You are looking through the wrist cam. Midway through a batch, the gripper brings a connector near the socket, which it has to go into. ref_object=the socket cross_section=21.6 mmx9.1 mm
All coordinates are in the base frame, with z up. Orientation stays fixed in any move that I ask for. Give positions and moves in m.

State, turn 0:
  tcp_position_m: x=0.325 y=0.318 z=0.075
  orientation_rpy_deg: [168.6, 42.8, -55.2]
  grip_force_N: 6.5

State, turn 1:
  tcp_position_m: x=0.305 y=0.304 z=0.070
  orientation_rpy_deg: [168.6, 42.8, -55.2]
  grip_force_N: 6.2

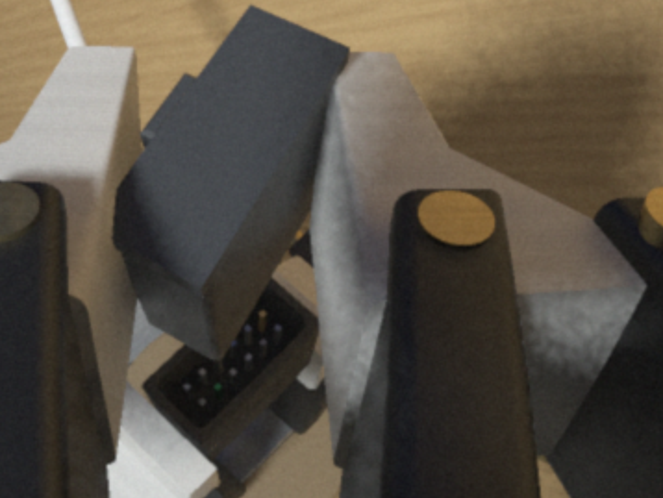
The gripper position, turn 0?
x=0.325 y=0.318 z=0.075
